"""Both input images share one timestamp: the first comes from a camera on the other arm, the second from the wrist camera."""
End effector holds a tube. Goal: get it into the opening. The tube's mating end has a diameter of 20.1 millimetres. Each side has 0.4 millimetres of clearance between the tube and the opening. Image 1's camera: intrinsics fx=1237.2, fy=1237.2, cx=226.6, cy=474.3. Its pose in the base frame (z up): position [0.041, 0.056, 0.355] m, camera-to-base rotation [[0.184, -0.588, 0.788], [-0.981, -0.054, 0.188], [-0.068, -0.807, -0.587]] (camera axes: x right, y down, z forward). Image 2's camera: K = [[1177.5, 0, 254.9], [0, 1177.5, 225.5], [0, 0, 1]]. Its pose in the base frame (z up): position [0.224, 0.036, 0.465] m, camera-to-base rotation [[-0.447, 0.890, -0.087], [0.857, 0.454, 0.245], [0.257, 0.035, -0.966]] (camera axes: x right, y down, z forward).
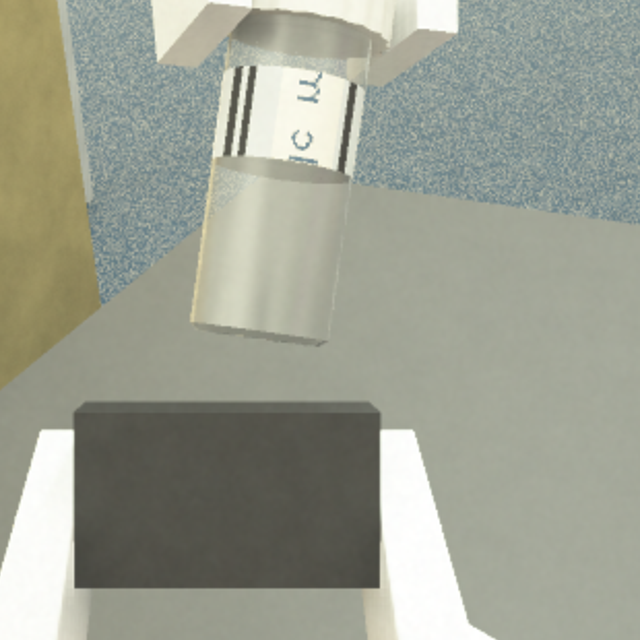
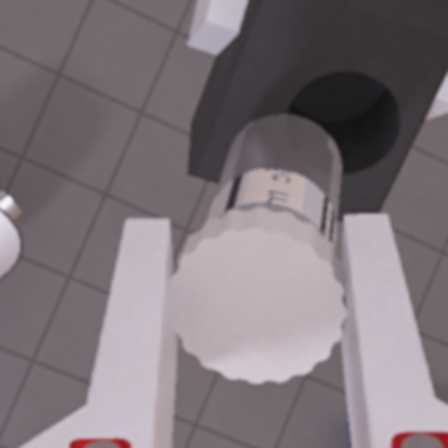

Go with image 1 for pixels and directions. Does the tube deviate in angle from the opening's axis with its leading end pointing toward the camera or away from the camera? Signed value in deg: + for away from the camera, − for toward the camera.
+3
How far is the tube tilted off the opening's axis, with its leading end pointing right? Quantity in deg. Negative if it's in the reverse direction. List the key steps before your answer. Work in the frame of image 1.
Leading end at (258, 338)
30 mm back along its center line: (288, 128)
If it were straight, that would be at (258, 128)
The difference has a component of 29.1 px right
At about 7.01 px/mm, that's 29.1 / 7.01 = 4.2 mm
Its rear end leans asin(4.2 / 30) = 8° that way, so its leading end points left
Final answer: -8
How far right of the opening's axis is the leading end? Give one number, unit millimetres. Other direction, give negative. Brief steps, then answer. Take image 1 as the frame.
Leading end at (258, 338), opening at (194, 402)
Gap along the axis ≈ 9.2 mm
Pushed straight in, it lands at (258, 402)
Its miss has a component of 63.4 px right
Scale that way ≈ 7.03 px/mm
Offset = 63.4 / 7.03 = 9.0 mm
Final answer: +9.0
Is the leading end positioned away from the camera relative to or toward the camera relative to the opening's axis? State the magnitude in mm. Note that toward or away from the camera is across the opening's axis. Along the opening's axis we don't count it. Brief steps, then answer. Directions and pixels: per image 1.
Image 1: leading end at (258, 338), opening at (194, 402)
Image 2: leading end at (284, 165), opening at (343, 124)
Let g be the gap along the axis, d the offset away from image 1's camera, and s the offset to the right in image 1
s ≈ 9.0 mm
In image 1 it looks 9.2 mm out along the axis: 1.0 g = 9.2
In image 2 it looks 5.5 mm out along the axis: 0.46 g + 0.77 d - 0.45 s = 5.5
Solving: g = 9.2 mm, d = 6.9 mm
Final answer: Away, 6.9 mm
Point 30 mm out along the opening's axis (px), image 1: (194, 184)
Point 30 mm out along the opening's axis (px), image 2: (356, 210)
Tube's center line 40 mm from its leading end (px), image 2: (262, 276)
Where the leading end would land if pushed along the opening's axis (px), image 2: (283, 140)
